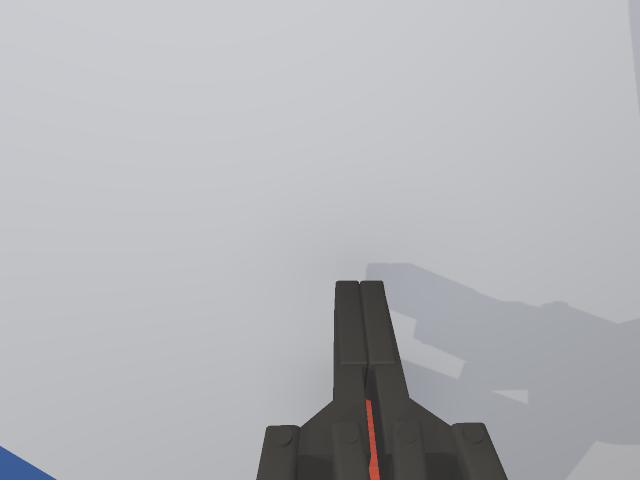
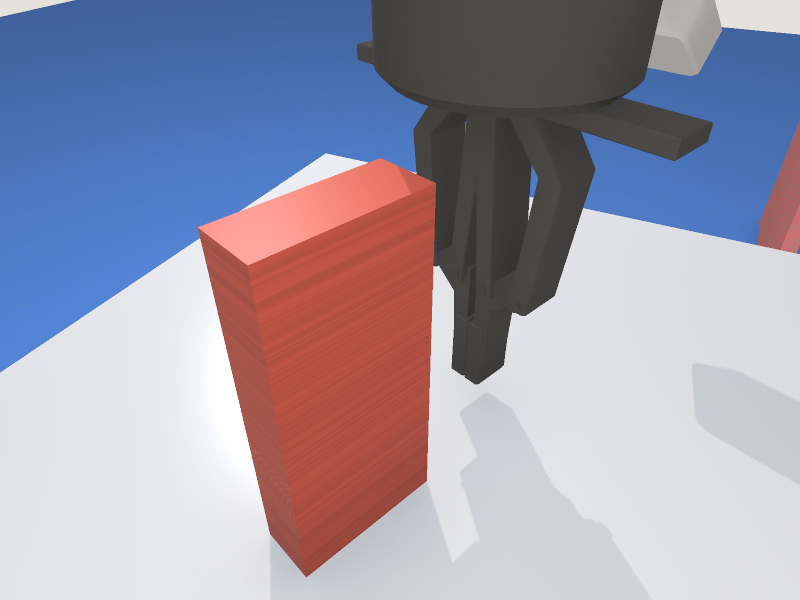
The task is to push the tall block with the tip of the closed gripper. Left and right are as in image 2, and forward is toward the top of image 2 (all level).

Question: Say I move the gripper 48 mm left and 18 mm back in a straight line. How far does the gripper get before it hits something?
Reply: About 42 mm
